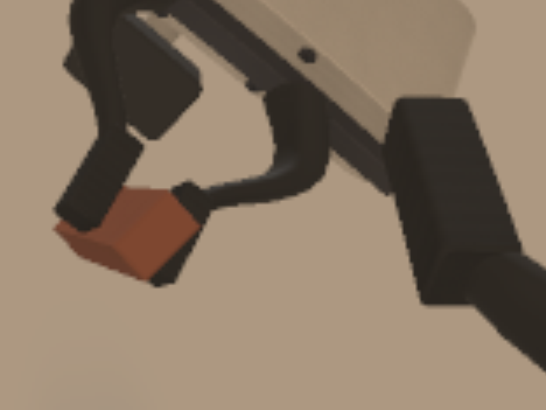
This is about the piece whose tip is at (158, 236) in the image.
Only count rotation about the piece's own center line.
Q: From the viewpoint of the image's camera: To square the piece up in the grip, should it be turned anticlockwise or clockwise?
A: Anticlockwise
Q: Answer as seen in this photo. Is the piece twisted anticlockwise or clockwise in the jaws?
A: Clockwise
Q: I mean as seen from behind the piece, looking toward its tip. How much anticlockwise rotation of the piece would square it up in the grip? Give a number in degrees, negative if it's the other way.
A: -10
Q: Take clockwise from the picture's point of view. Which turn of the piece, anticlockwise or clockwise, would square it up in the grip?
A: Anticlockwise
